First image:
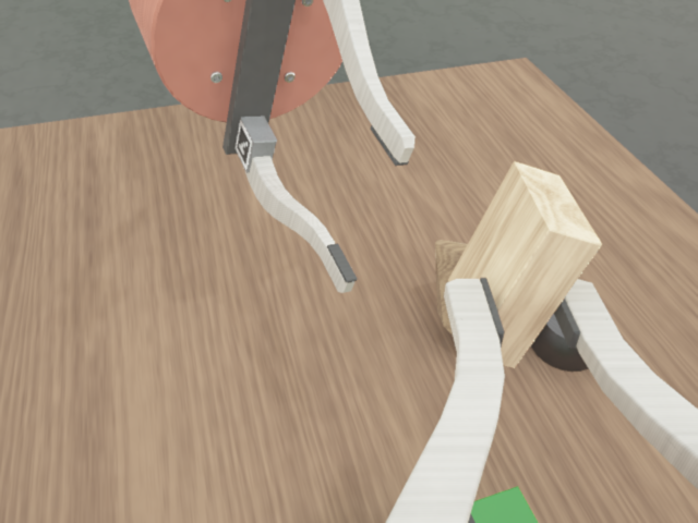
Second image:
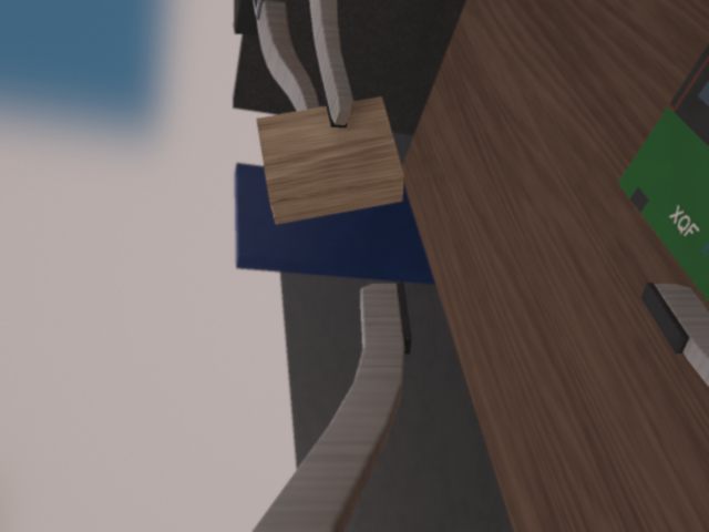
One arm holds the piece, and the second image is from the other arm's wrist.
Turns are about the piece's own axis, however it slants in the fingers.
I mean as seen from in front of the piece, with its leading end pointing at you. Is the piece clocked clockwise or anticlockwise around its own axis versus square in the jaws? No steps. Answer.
Anticlockwise
